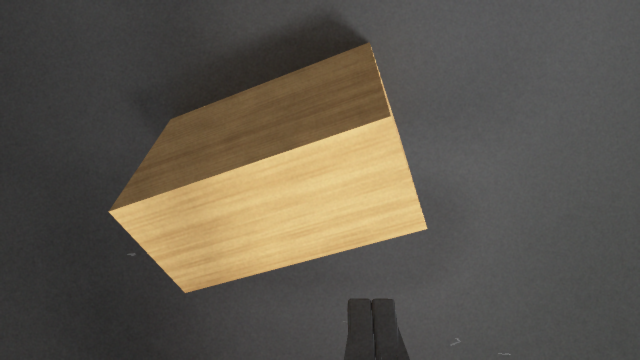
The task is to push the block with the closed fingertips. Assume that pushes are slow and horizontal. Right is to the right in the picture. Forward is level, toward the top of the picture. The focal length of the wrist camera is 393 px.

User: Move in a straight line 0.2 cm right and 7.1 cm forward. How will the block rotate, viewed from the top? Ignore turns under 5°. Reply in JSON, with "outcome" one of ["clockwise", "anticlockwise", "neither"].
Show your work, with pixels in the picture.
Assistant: The push goes from (370, 304) to (403, 102).
In the picture, it goes mostly up.
The center of mass is at (279, 165). Projected to the push's height, it's at (276, 178).
The push's line passes right of the center of mass.
Pushing up, right of the center of mass, turns it counterclockwise.
Answer: {"outcome": "anticlockwise"}
